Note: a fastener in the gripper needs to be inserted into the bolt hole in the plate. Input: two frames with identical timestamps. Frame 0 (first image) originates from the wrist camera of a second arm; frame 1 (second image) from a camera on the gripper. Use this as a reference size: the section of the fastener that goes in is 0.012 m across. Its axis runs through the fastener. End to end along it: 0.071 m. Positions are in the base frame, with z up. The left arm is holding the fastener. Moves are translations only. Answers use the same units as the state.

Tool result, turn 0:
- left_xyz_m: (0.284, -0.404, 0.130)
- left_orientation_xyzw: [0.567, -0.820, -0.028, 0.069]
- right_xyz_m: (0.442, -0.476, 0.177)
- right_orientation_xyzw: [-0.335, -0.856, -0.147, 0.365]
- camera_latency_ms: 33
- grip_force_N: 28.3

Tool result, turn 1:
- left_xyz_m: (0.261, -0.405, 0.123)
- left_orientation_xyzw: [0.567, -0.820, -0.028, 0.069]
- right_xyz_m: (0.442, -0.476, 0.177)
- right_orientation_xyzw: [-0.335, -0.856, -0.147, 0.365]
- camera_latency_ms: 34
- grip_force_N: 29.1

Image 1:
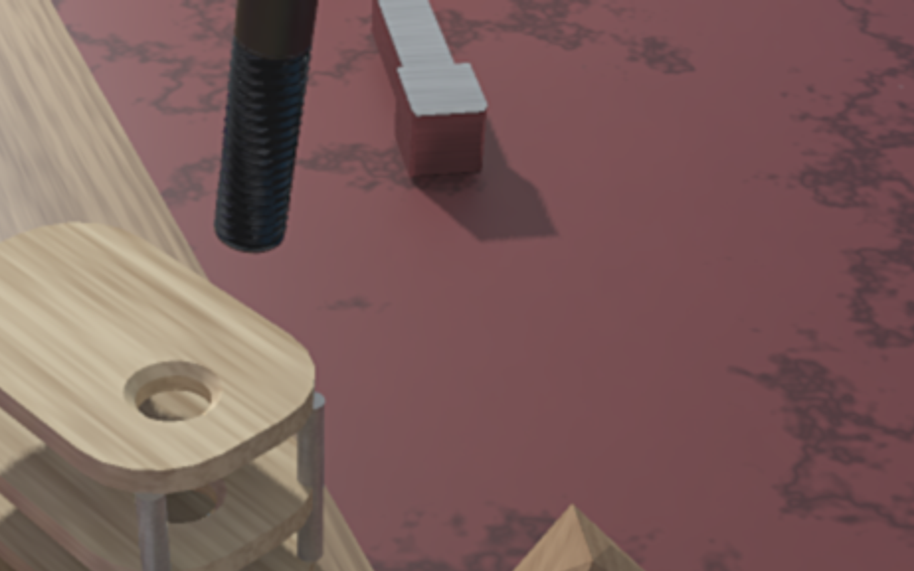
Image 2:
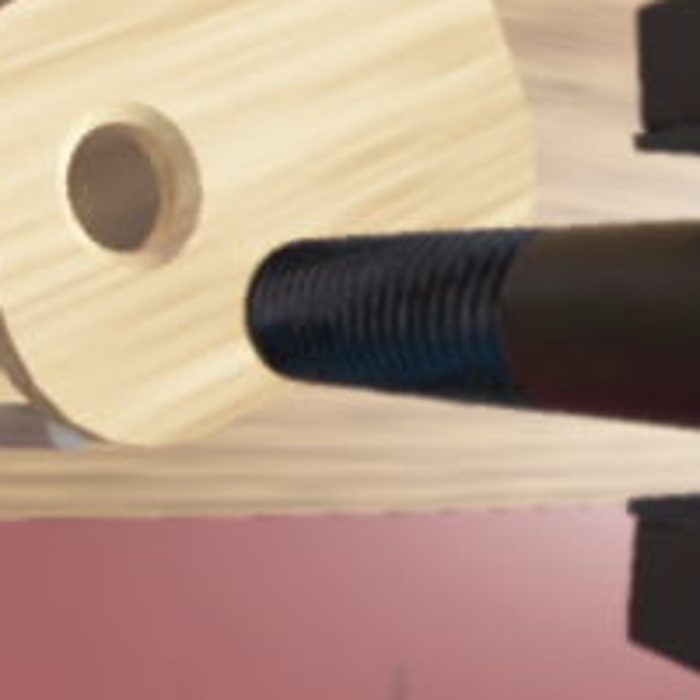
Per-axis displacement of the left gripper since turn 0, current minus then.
(-0.023, -0.001, -0.007)
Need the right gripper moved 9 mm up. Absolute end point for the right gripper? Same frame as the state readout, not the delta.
(0.442, -0.476, 0.186)
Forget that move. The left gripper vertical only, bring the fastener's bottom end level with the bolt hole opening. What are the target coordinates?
(0.261, -0.405, 0.094)
